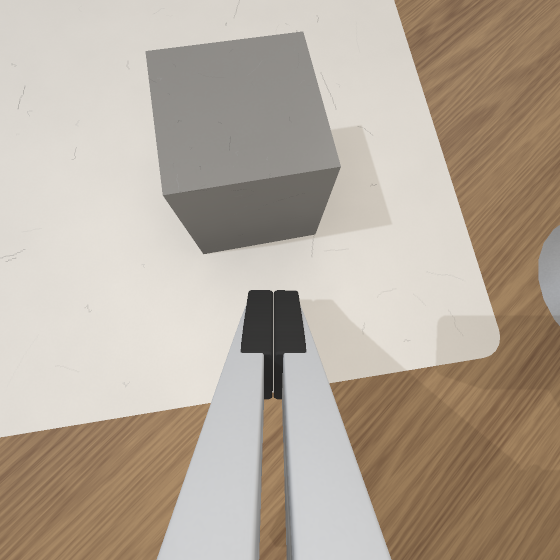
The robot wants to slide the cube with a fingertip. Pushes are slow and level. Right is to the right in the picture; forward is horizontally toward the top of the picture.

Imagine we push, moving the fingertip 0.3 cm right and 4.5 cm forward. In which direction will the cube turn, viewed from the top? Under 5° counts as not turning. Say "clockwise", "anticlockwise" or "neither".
anticlockwise
